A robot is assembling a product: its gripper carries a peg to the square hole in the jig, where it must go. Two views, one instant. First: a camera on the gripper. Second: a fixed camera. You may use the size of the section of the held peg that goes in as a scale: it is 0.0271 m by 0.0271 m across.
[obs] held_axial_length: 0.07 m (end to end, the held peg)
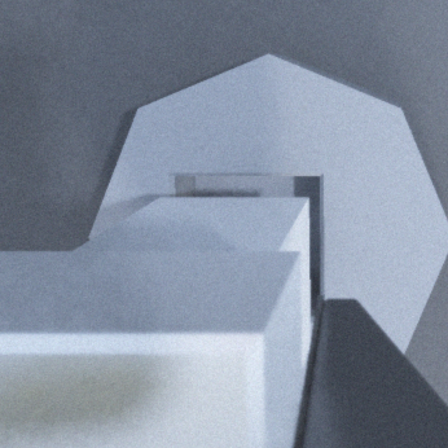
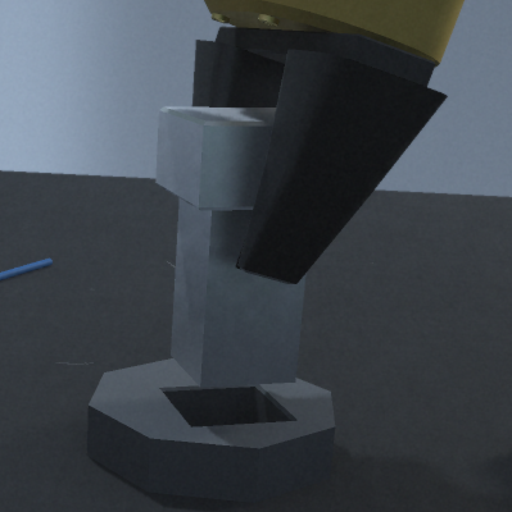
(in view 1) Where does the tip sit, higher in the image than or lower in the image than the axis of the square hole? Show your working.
Tip at (235, 270), square hole at (247, 248)
Gap along the axis ≈ 10.5 mm
Pushed straight in, it lands at (248, 252)
Its miss has a component of 4.1 px toward the bottom of the picture
Scale that way ≈ 4.9 px/mm
Offset = 4.1 / 4.9 = 0.8 mm
Answer: lower
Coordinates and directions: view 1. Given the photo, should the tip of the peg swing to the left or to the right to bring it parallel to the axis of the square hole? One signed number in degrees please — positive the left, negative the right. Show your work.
Tip at (235, 270)
50 mm back along its center line: (120, 430)
If it were straight, that would be at (121, 430)
The difference has a component of 1.0 px to the left
At about 9.55 px/mm, that's 1.0 / 9.55 = 0.1 mm
Its rear end leans asin(0.1 / 50) = 0° that way
Answer: 0
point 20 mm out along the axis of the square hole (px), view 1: (221, 284)
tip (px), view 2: (231, 368)
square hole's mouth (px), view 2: (225, 403)
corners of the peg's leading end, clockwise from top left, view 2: (170, 355), (258, 351), (295, 382), (200, 387)
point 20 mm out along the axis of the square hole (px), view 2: (230, 336)
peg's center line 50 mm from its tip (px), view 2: (244, 190)
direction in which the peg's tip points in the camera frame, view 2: [-0.03, 0.95, 0.31]
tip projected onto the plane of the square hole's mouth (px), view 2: (228, 403)
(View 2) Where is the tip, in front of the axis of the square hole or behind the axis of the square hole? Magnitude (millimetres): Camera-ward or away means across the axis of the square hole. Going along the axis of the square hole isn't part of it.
behind, 0.4 mm
